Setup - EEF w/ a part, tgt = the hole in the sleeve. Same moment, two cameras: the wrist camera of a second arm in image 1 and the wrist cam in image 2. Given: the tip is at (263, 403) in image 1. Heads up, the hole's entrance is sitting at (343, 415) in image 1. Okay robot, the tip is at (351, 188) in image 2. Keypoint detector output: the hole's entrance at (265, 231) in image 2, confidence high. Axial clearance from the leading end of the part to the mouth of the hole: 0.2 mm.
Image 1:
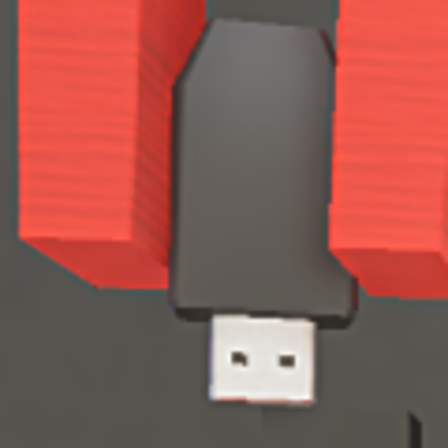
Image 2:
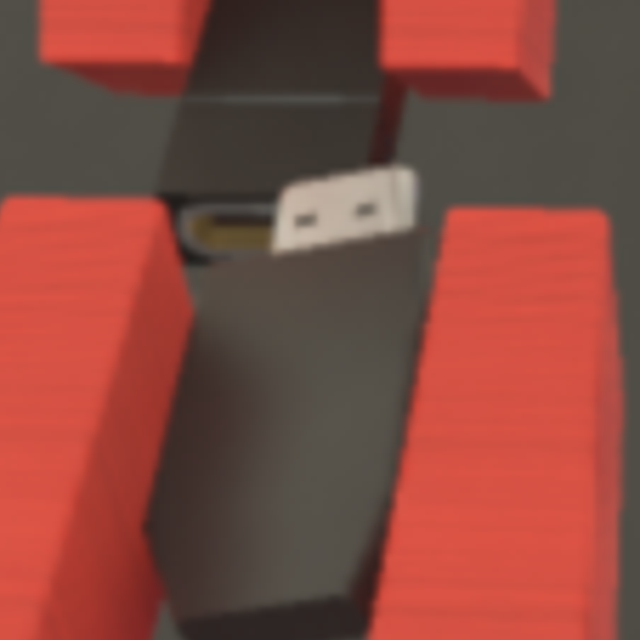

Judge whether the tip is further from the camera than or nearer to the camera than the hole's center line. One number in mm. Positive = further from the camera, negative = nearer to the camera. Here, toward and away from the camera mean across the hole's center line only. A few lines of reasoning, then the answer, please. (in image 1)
Image 1: tip at (263, 403), hole at (343, 415)
Image 2: tip at (351, 188), hole at (265, 231)
Let g be the gap along the axis, d the offset away from image 1's camera, and s the offset to the right in image 1
s ≈ -6.4 mm
In image 1 it looks 0.6 mm out along the axis: 0.99 g - 0.15 d = 0.6
In image 2 it looks -3.5 mm out along the axis: 0.74 g + 0.57 d + 0.34 s = -3.5
Solving: g = 0.2 mm, d = -2.6 mm
Answer: -2.6
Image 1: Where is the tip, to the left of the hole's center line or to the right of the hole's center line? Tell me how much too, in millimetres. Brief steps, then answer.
Tip at (263, 403), hole at (343, 415)
Gap along the axis ≈ 0.2 mm
Pushed straight in, it lands at (263, 406)
Its miss has a component of 80.5 px to the left
Scale that way ≈ 12.52 px/mm
Offset = 80.5 / 12.52 = 6.4 mm
Answer: left, 6.4 mm
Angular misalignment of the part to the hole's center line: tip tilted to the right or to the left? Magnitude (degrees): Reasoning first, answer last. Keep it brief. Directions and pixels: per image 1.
Tip at (263, 403)
30 mm back along its center line: (267, 42)
If it were straight, that would be at (273, 42)
The difference has a component of 6.5 px to the left
At about 12.72 px/mm, that's 6.5 / 12.72 = 0.5 mm
Its tail end leans asin(0.5 / 30) = 1° that way, so its tip points to the right
Answer: right, 1°
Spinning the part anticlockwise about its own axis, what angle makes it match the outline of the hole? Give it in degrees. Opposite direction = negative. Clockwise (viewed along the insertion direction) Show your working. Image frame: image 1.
Across its tip, its midline runs from (210, 401) to (315, 405)
Matched to the hole, that would run from (212, 403) to (313, 403)
So it's rolled about 14° anticlockwise
Answer: -14
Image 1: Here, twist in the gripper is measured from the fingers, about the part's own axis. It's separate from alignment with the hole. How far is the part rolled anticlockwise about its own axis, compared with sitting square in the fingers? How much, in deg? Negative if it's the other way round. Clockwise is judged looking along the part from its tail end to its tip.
14
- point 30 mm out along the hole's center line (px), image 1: (352, 64)
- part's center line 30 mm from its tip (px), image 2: (276, 615)
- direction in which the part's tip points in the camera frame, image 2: [-0.04, -0.73, 0.68]
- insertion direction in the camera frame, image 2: [-0.02, -0.73, 0.69]
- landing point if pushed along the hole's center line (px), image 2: (351, 185)
